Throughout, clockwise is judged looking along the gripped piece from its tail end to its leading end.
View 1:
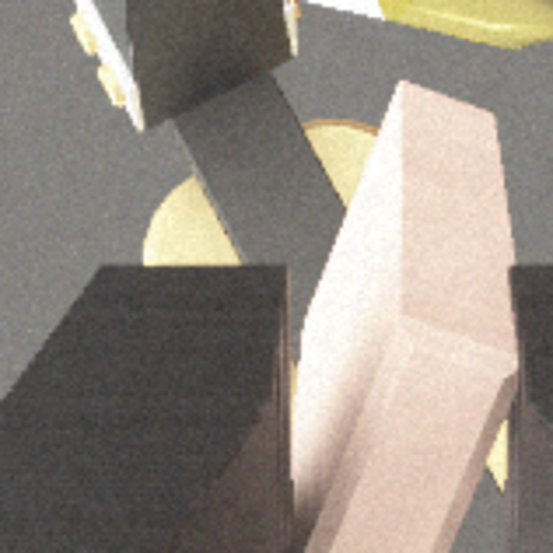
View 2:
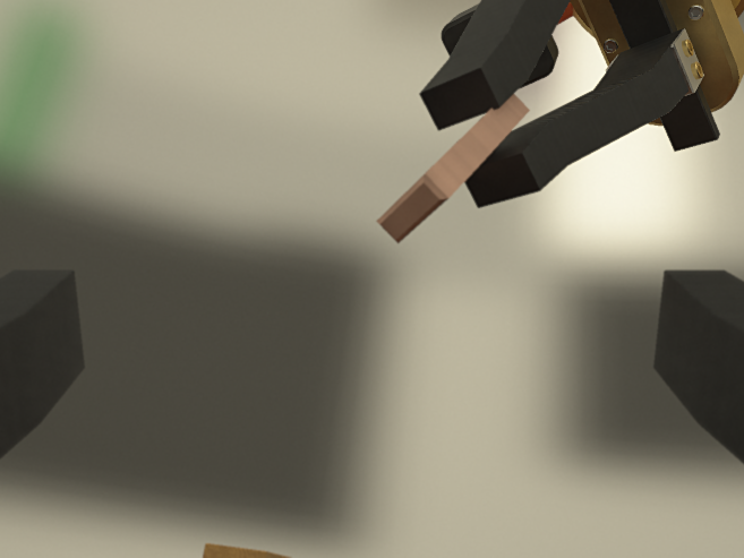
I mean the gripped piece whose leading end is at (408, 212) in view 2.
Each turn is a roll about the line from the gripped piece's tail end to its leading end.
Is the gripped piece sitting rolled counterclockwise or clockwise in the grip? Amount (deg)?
21° clockwise
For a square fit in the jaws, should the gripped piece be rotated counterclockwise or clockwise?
counterclockwise
